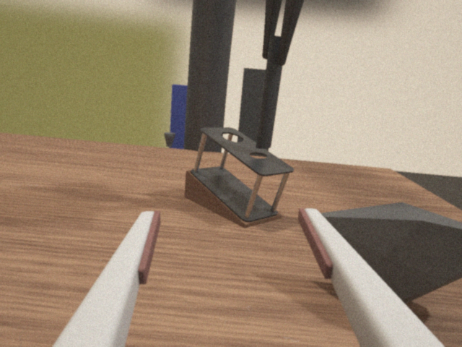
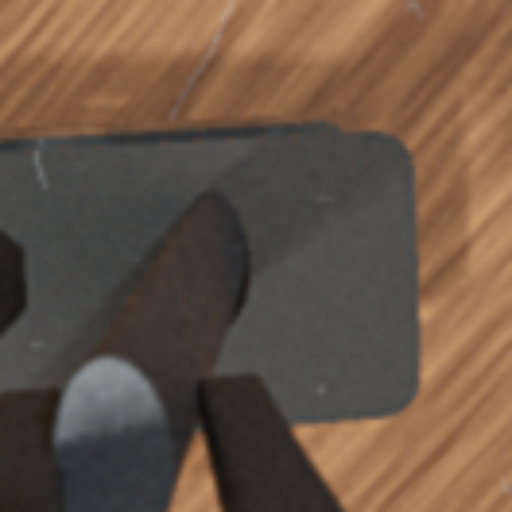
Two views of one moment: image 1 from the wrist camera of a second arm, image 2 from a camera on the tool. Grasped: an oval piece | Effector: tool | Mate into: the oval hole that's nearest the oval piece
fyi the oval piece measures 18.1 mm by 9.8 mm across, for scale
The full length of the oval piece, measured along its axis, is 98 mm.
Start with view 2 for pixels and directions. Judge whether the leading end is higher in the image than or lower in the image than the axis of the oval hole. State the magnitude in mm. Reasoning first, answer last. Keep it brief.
Leading end at x=213, y=250, oval hole at x=211, y=267
Gap along the axis ≈ 8.1 mm
Pushed straight in, it lands at x=207, y=244
Its miss has a component of 23.6 px toward the top of the picture
Scale that way ≈ 6.36 px/mm
Offset = 23.6 / 6.36 = 3.7 mm
Answer: 3.7 mm higher
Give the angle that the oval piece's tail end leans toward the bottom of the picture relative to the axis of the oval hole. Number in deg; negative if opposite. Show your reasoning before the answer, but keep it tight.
Leading end at x=213, y=250
50 mm back along its center line: x=177, y=328
If it were straight, that would be at x=259, y=304
The difference has a component of 25.2 px toward the bottom of the picture
At about 8.57 px/mm, that's 25.2 / 8.57 = 2.9 mm
Its tail end leans asin(2.9 / 50) = 3° that way, so its leading end points toward the top of the picture
Answer: +3
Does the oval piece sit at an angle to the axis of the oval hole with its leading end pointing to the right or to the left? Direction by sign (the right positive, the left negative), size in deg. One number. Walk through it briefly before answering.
Leading end at x=213, y=250
50 mm back along its center line: x=177, y=328
If it were straight, that would be at x=259, y=304
The difference has a component of 80.6 px to the left
At about 8.74 px/mm, that's 80.6 / 8.74 = 9.2 mm
Its tail end leans asin(9.2 / 50) = 11° that way, so its leading end points to the right
Answer: +11
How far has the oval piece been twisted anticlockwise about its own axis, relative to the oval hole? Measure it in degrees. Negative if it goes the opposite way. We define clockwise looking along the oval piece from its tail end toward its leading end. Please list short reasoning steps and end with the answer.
Across its leading end, its midline runs from x=180, y=251 to x=245, y=249
Matched to the oval hole, that would run from x=180, y=251 to x=245, y=249
So it's rolled about 0°
Answer: 0
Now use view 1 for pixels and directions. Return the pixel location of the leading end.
x=263, y=147
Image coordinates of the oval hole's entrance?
x=258, y=155
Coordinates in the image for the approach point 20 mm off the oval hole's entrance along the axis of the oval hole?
x=264, y=135
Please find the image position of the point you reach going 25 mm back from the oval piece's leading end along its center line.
x=267, y=120
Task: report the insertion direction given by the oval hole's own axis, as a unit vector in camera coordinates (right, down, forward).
[-0.26, 0.87, 0.43]
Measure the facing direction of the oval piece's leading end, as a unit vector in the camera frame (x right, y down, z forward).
[-0.10, 0.94, 0.33]
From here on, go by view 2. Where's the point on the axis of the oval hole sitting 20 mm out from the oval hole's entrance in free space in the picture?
x=226, y=286
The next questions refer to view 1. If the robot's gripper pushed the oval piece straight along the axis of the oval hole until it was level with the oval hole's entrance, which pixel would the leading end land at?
x=260, y=154
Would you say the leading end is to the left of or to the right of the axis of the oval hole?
right
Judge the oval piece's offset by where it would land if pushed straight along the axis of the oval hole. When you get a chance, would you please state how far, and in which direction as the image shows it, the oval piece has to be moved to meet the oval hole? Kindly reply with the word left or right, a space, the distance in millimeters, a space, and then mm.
left 2.1 mm
